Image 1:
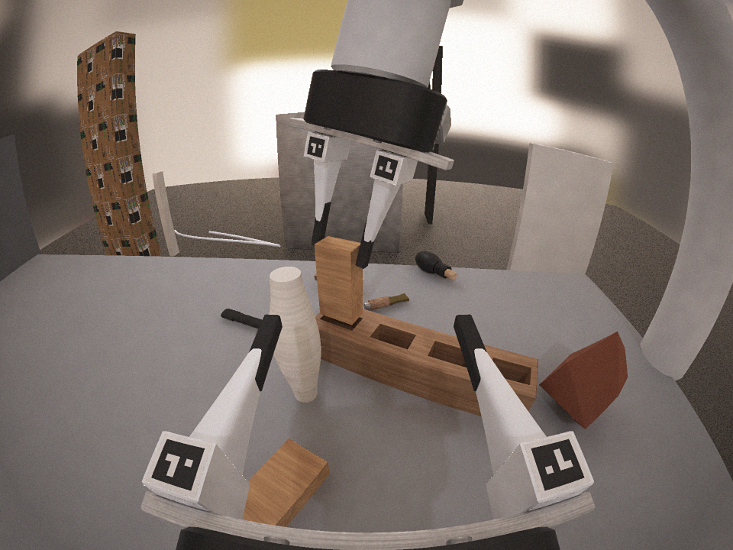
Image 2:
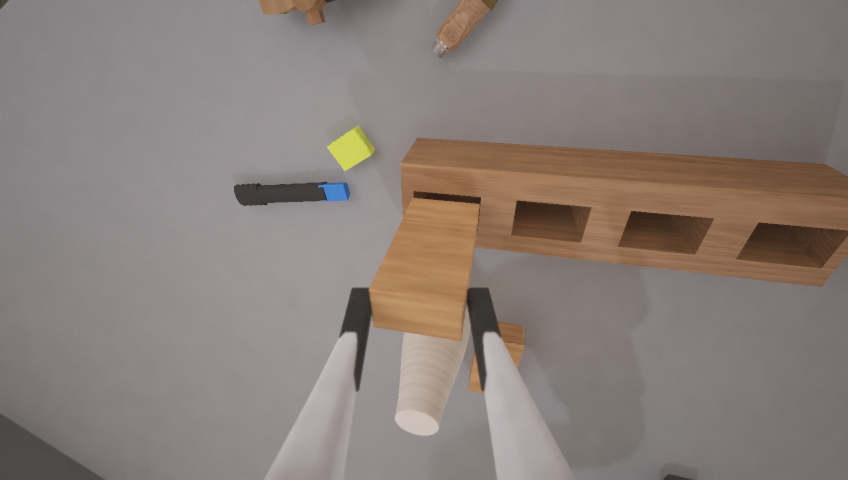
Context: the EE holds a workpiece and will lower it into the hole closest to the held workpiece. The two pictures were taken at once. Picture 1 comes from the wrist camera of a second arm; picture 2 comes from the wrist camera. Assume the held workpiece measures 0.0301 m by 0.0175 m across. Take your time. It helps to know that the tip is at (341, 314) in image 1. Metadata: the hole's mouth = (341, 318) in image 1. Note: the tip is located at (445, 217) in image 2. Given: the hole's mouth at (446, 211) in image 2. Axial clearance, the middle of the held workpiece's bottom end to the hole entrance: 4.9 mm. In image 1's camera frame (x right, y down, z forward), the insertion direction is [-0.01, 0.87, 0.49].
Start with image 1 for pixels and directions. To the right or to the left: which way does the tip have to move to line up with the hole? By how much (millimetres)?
0 mm
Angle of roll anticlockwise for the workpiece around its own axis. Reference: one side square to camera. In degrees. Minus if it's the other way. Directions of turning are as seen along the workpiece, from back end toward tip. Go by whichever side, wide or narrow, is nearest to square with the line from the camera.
-33
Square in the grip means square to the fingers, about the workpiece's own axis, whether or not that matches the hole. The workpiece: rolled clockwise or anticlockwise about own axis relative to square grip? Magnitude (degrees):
0°
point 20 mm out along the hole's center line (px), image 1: (340, 298)
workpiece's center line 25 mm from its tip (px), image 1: (340, 288)
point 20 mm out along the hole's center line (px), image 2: (439, 234)
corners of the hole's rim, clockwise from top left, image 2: (413, 191), (481, 197), (477, 231), (414, 224)
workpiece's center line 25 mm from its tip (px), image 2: (435, 248)
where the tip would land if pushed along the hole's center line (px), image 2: (446, 211)
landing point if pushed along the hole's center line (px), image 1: (341, 318)
